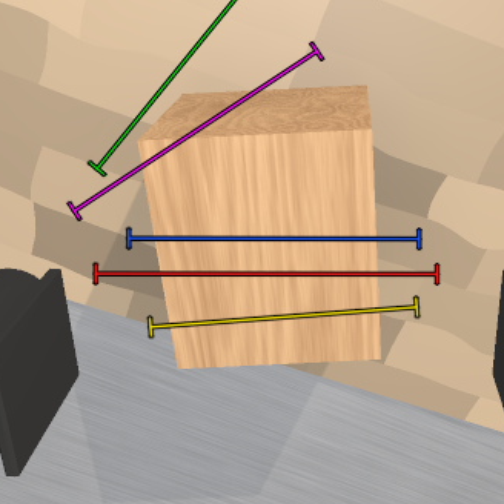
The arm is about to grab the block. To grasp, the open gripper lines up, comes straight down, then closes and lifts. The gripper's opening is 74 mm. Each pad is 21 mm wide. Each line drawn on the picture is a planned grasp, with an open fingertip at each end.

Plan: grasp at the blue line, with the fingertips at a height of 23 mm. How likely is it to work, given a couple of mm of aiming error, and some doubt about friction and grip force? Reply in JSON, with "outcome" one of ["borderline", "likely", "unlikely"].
{"outcome": "likely"}
